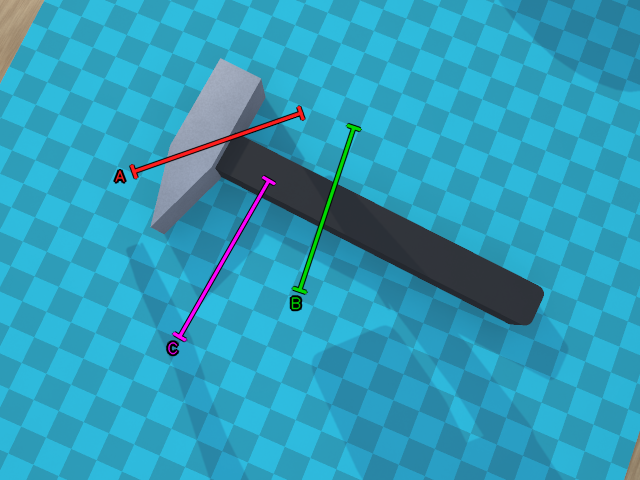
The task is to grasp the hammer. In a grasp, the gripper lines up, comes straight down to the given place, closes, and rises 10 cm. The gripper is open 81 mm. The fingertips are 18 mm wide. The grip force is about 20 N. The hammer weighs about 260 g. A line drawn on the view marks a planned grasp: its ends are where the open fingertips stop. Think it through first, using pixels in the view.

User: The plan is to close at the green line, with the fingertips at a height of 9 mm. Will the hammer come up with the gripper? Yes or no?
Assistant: Open fingertips: (299, 290) and (353, 127)
Way in: clear.
The fingers overlap it by 7 mm from their tips.
Width at the pads: 21 mm
Once gripped, the pads press on it head-on.
Weight: about 260 g
Center of mass: (228, 148), 54 mm horizontally from the middle of where it's gripped
The pads can hold that.
Answer: Yes
